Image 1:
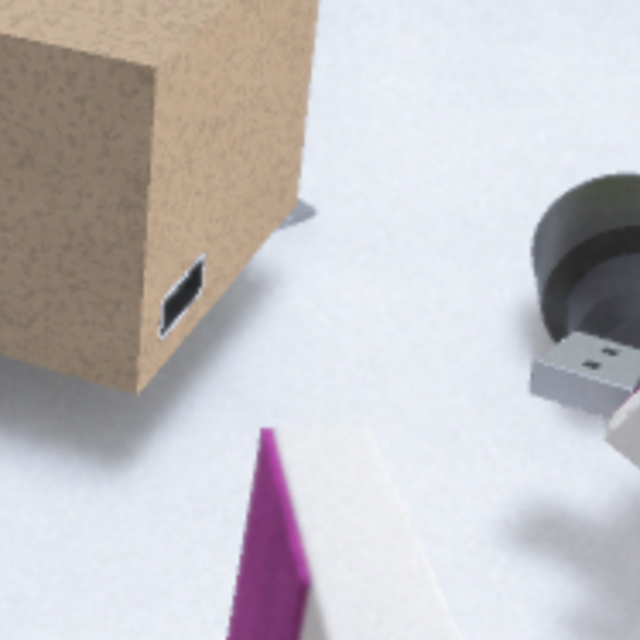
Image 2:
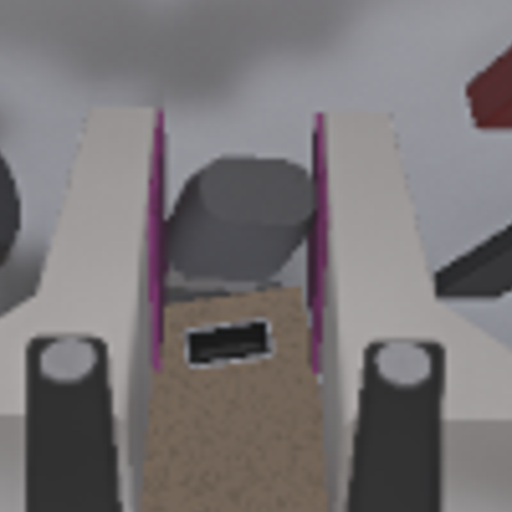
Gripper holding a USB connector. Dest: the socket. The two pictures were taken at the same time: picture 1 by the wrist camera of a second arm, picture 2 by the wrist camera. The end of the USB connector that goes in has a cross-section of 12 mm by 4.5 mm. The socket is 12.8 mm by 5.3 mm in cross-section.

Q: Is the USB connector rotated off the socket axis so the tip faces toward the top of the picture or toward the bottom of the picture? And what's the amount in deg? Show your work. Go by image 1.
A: Tip at [551, 361]
10 mm back along its center line: [633, 387]
If it were straight, that would be at [637, 384]
The difference has a component of 3.4 px toward the bottom of the picture
At about 8.65 px/mm, that's 3.4 / 8.65 = 0.4 mm
Its tail end leans asin(0.4 / 10) = 2° that way, so its tip points toward the top of the picture
Final answer: Up, 2 deg
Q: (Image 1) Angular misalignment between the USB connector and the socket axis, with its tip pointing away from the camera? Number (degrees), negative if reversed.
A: 11
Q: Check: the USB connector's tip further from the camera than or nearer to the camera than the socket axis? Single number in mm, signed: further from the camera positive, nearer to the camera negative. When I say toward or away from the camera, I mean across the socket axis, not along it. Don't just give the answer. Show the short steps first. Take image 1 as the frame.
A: Image 1: tip at [551, 361], socket at [182, 296]
Image 2: tip at [207, 272], socket at [228, 343]
Let g be the gap along the axis, d the offset away from image 1's camera, and s the offset downward in image 1
s ≈ -4.1 mm
In image 1 it looks 43.8 mm out along the axis: 0.95 g + 0.31 d = 43.8
In image 2 it looks -2.7 mm across the axis (right is positive): -0.91 d + 0.42 s = -2.7
Solving: g = 45.8 mm, d = 1.1 mm
Final answer: 1.1
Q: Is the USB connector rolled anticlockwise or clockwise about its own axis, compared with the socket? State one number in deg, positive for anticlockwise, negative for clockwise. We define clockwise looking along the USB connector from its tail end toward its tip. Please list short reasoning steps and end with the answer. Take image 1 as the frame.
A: Across its tip, its midline runs from [547, 378] to [554, 344]
Matched to the socket, that would run from [549, 377] to [552, 345]
So it's rolled about 9° clockwise
Final answer: -9
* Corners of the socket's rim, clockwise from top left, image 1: [203, 256], [200, 290], [160, 337], [163, 301]
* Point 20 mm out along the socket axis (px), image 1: [331, 337]
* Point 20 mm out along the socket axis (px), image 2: [228, 306]
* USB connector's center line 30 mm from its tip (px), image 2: [254, 196]
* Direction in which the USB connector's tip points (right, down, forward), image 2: [-0.20, 0.42, 0.89]
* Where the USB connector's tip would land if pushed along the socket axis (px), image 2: [211, 363]
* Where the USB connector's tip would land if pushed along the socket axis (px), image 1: [193, 266]
